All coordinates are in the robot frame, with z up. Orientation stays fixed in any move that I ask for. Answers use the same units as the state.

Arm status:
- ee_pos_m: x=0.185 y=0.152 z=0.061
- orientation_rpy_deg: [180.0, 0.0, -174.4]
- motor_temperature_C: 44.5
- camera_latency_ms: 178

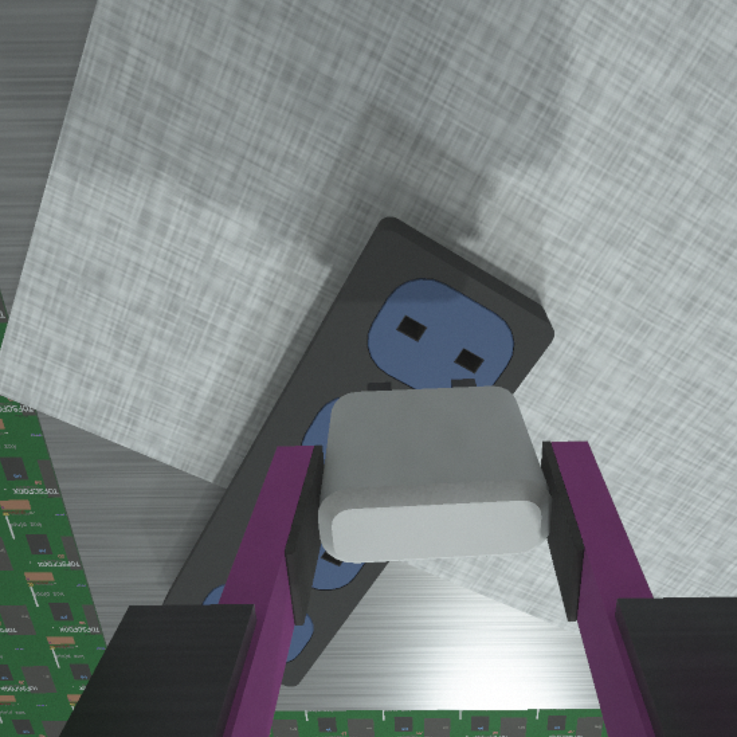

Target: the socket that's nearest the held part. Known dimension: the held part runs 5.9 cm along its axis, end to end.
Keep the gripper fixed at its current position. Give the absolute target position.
x=0.185 y=0.152 z=0.061
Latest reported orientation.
[180.0, 0.0, -174.4]
